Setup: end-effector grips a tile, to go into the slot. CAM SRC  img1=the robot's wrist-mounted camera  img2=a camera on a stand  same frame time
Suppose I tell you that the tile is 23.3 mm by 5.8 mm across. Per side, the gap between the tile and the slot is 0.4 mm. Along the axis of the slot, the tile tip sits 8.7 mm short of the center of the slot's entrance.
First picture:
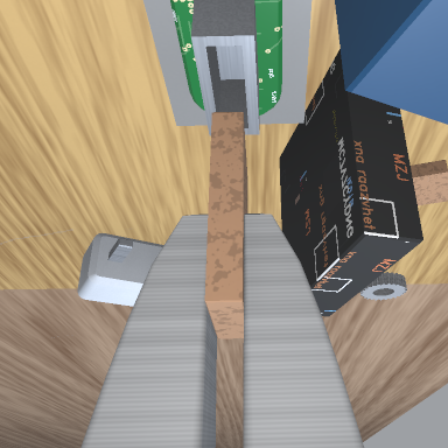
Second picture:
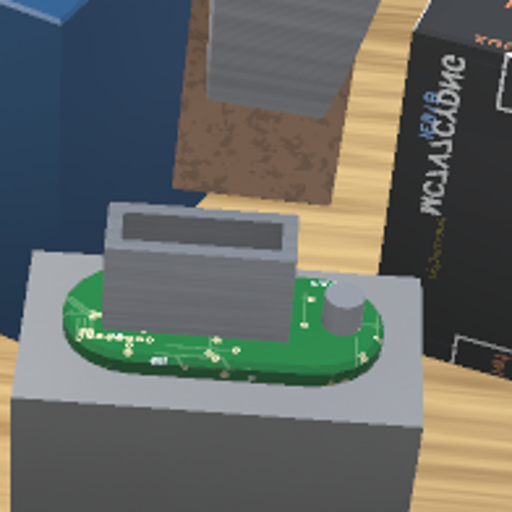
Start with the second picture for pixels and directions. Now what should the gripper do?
Tilt the tile's tail end 2 deg to the left, pivoting on its leading end. Shift the tile 6.8 mm to the left. Then push it straight in.
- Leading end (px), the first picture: x=231, y=146
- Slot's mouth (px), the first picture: x=229, y=91
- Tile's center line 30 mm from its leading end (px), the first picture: x=229, y=288
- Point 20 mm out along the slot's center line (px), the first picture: x=227, y=175
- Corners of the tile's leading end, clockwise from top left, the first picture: x=211, y=111, x=243, y=111, x=247, y=176, x=221, y=176
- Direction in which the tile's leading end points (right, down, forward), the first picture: [-0.03, -0.89, 0.46]
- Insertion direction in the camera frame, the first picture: [-0.03, -0.87, 0.49]
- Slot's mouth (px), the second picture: x=202, y=231
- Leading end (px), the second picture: x=252, y=186
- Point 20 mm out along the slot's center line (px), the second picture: x=210, y=118
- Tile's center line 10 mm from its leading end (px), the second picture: x=260, y=129
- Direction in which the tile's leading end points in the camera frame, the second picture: [-0.07, 0.65, 0.75]
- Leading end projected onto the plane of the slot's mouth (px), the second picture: x=247, y=234
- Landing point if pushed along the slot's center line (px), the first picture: x=232, y=113
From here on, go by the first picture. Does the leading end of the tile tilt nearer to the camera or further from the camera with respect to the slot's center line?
Nearer
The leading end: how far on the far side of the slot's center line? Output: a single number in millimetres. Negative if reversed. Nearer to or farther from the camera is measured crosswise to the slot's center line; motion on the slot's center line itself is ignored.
6.8
